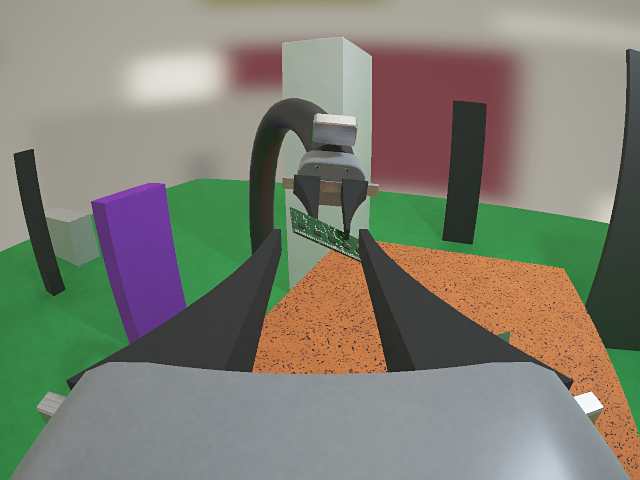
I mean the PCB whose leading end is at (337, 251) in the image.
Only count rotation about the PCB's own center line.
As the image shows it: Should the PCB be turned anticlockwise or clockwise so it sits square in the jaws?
Anticlockwise
